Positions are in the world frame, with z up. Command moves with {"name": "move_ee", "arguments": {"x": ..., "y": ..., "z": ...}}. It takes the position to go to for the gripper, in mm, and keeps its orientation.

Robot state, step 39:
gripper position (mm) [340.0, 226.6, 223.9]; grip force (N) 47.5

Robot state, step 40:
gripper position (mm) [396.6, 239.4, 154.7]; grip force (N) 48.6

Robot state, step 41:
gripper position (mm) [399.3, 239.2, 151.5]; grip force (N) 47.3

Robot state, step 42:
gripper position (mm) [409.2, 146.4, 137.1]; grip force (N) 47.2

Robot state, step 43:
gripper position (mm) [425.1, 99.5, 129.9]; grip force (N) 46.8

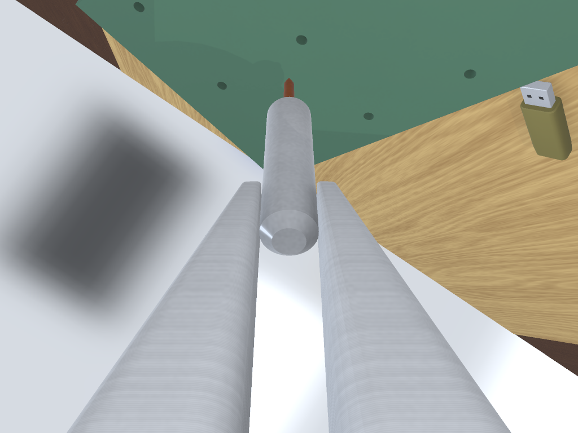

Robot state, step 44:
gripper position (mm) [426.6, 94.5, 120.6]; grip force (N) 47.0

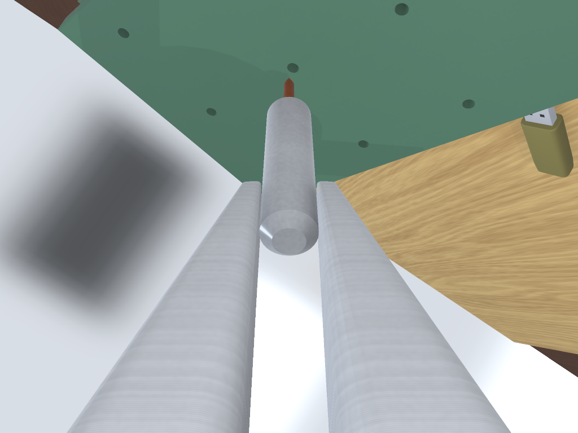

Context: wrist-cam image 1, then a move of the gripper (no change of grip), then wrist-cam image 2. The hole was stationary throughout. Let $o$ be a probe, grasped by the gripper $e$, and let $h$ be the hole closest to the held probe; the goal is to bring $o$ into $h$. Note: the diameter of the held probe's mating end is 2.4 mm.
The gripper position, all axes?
[426.6, 94.5, 120.6]
